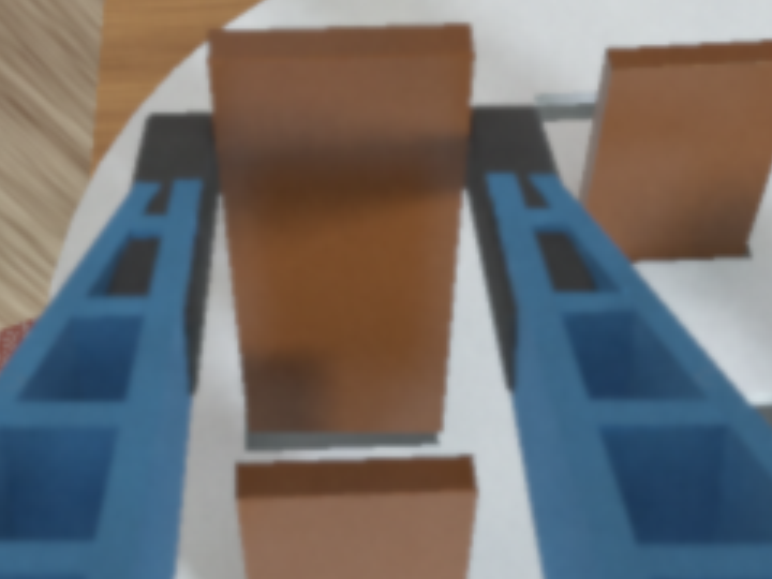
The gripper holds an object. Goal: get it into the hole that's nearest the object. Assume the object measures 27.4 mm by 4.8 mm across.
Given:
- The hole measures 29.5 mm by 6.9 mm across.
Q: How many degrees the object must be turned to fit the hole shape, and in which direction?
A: 2° counterclockwise
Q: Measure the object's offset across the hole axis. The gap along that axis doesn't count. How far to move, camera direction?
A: 6.7 mm away from the camera.
